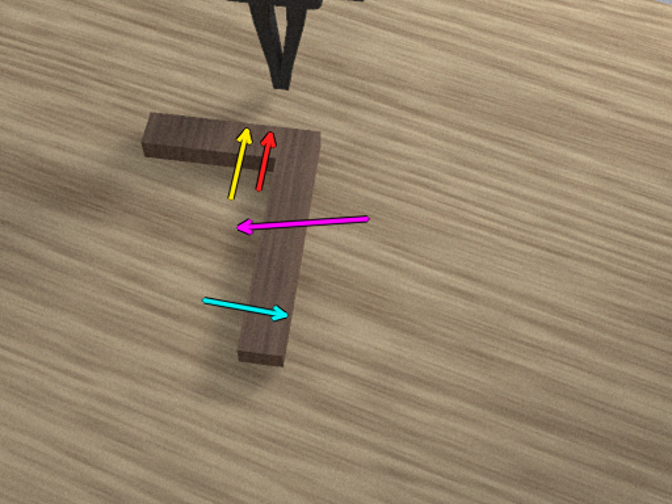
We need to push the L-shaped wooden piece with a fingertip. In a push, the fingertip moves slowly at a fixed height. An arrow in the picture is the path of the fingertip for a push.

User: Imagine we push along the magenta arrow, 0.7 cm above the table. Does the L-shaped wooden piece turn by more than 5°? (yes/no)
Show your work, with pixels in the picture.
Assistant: The push goes from (366, 218) to (239, 227).
In the picture, it goes mostly left.
The center of mass is at (256, 202).
The push's line passes below the center of mass.
Pushing left, below the center of mass, turns it clockwise.
Answer: yes
